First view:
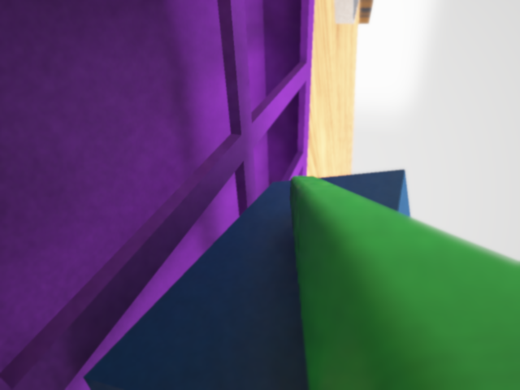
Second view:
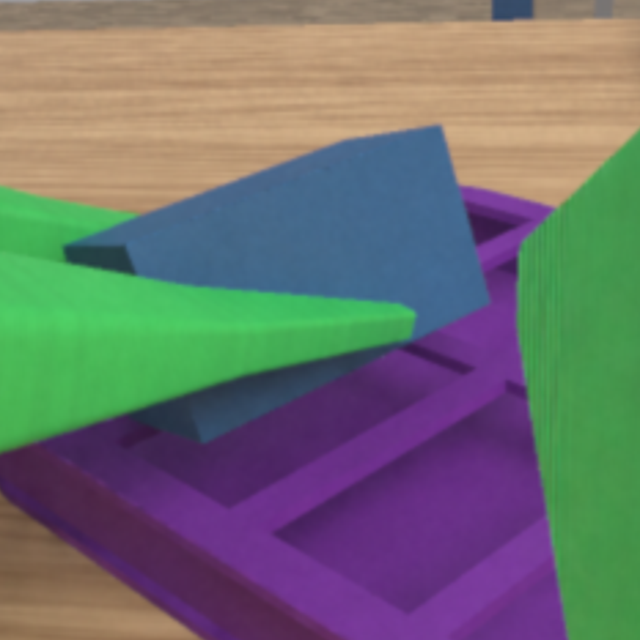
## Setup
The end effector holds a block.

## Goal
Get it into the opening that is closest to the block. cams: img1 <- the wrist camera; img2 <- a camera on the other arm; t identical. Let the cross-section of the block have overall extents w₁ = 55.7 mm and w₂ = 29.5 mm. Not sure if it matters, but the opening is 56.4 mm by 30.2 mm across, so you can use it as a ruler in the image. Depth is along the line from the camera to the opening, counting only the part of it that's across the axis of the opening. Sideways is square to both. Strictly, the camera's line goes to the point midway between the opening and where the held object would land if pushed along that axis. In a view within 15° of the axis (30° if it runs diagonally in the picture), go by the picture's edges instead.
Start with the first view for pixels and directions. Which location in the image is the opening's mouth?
(194, 297)
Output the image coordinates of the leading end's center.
(236, 308)
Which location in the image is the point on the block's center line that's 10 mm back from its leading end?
(283, 313)
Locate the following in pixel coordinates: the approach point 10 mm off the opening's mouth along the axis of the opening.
(242, 311)
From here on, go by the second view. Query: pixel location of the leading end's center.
(311, 361)
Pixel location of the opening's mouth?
(302, 403)
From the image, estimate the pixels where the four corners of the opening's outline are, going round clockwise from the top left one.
(112, 441), (358, 322), (477, 368), (228, 509)
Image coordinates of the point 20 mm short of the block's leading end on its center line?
(271, 246)
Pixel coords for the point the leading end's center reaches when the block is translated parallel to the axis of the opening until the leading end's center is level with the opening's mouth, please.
(315, 403)
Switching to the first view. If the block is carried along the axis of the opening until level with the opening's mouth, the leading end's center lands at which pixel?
(199, 297)
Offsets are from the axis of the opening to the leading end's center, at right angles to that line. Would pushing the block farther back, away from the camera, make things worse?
Yes
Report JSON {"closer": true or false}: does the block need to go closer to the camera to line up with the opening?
{"closer": true}
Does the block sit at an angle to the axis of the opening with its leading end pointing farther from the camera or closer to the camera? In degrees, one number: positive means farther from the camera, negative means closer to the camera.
16
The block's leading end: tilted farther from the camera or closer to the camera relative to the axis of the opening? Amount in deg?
16° farther
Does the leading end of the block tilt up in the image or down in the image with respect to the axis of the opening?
down
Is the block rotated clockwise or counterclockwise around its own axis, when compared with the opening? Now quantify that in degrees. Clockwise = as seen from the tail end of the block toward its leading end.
9° clockwise
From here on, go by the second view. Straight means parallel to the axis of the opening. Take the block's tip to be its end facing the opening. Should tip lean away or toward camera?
away
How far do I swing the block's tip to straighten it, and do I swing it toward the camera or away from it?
12°, away from the camera
